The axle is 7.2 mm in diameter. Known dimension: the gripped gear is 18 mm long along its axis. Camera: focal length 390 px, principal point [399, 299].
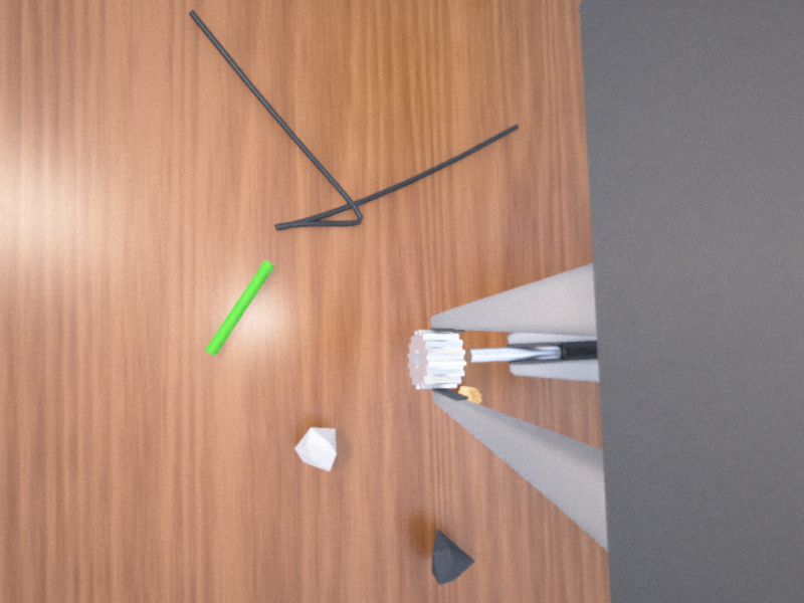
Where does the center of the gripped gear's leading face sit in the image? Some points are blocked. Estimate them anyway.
[452, 359]
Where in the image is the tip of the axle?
[468, 355]
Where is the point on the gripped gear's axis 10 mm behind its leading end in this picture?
[432, 359]
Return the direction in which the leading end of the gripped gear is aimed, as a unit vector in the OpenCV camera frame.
[0.95, 0.04, 0.31]
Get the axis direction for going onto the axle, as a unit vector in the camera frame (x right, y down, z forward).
[0.95, 0.01, 0.31]
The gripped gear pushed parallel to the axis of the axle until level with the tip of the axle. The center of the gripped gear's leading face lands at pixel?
[476, 358]
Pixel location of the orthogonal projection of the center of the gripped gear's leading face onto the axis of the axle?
[445, 356]
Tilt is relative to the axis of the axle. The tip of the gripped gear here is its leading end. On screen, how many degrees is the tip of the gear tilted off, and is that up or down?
2°, down
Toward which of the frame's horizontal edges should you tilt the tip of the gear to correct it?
Toward the top edge
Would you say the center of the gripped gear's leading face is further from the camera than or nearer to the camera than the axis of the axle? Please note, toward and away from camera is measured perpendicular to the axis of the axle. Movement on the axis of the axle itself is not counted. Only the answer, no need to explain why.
nearer
